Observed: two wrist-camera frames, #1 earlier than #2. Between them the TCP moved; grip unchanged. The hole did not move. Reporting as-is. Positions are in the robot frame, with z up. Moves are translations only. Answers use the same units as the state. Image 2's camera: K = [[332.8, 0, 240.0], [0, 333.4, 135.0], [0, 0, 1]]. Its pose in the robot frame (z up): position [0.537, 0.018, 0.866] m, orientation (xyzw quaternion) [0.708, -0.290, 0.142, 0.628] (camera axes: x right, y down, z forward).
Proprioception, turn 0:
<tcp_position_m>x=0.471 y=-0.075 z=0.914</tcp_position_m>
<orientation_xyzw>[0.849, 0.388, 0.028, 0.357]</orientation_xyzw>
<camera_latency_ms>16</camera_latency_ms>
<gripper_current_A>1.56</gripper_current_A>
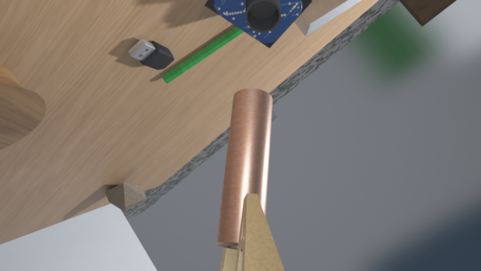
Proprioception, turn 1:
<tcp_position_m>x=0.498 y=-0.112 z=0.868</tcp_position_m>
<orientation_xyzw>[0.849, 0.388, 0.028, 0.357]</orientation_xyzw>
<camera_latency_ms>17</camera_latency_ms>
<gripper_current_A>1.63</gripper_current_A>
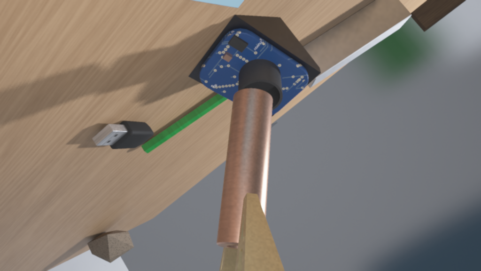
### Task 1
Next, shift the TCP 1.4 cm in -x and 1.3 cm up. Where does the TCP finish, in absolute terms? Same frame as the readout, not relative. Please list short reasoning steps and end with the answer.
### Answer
Now at x=0.498 y=-0.112 z=0.868
Move by x=-0.014 y=0.000 z=0.013
x: 0.498 - 0.014 = 0.484
y: -0.112 + 0.000 = -0.112
z: 0.868 + 0.013 = 0.881
=> x=0.484 y=-0.112 z=0.881
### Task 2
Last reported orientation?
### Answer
[0.849, 0.388, 0.028, 0.357]
